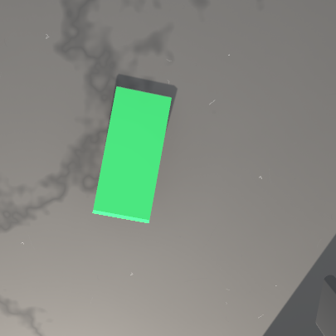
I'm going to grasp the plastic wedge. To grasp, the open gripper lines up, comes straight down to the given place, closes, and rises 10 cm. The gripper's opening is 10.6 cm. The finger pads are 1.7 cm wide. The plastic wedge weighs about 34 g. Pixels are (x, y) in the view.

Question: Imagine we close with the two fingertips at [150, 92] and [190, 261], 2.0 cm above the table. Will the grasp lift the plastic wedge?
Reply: No
